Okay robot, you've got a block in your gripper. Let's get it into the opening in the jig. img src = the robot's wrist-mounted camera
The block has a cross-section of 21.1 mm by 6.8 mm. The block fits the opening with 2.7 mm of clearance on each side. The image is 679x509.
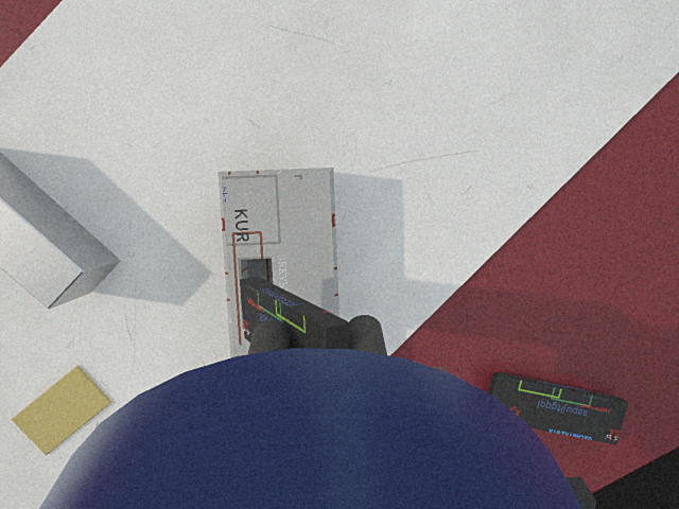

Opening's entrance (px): (257, 292)
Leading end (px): (250, 307)
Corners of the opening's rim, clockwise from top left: (240, 259), (271, 258), (275, 324), (244, 326)
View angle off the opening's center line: 12°
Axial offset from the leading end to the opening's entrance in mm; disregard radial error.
Can't tell exactly from nearly end-on: probably 5 to 26 mm. A look from the side would help.
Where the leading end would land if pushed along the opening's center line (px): (258, 295)
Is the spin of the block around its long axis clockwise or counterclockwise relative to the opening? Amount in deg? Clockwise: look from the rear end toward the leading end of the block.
Counterclockwise, 2°
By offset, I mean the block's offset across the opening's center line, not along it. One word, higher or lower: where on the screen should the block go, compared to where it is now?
higher
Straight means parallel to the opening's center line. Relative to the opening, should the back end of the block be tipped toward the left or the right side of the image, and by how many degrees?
Toward the left side, 26 degrees
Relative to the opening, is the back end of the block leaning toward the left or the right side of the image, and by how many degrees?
Toward the right side, 26 degrees
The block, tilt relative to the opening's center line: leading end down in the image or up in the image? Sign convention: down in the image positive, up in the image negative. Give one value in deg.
-3
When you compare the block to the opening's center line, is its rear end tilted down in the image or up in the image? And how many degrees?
Down, 3°
